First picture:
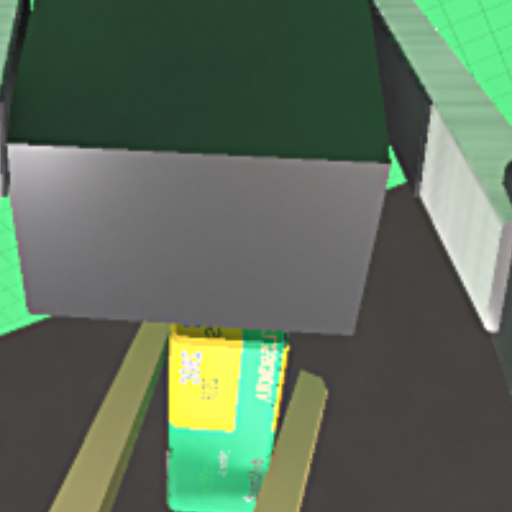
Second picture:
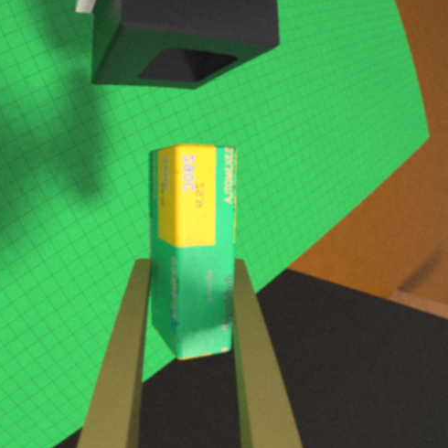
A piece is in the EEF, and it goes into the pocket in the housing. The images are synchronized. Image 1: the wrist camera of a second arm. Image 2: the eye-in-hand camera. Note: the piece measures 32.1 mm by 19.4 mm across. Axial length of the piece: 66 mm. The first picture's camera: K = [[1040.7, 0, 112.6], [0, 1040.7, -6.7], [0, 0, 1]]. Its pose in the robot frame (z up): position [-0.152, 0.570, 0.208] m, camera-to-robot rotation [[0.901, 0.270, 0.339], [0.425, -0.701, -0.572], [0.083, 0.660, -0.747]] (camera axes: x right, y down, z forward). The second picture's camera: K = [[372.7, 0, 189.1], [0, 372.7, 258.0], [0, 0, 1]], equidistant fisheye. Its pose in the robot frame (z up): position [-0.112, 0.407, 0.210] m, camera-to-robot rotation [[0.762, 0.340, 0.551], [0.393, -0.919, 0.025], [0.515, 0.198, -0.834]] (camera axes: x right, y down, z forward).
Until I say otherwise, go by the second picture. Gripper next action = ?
It's lined up and straight, so slide it straight in.

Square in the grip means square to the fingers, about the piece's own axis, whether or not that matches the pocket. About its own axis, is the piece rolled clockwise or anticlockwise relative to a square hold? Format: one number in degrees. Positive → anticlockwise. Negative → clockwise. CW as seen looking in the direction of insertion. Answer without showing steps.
-21

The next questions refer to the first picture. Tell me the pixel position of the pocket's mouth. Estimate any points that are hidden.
[227, 156]

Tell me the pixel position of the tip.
[230, 260]

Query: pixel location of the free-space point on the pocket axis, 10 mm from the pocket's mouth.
[224, 196]

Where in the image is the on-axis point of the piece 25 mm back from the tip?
[224, 337]

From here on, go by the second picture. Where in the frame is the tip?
[188, 148]

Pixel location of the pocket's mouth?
[183, 67]

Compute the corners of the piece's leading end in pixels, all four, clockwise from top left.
[150, 150], [178, 143], [234, 146], [196, 151]

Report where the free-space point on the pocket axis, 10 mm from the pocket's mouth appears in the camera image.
[183, 96]

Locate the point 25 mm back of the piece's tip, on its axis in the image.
[188, 224]

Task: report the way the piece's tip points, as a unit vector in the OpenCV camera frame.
[0.00, -0.98, -0.22]

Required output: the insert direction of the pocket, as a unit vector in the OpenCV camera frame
[0.00, -0.98, -0.22]

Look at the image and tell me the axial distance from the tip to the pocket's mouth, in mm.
27.3

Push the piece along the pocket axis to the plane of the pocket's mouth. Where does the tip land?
[188, 67]

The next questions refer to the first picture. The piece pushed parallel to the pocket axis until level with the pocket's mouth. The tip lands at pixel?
[237, 158]

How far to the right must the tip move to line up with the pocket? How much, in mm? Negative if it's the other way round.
-1.6

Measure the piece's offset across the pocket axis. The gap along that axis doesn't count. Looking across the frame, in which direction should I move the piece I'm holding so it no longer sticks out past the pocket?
To the left.
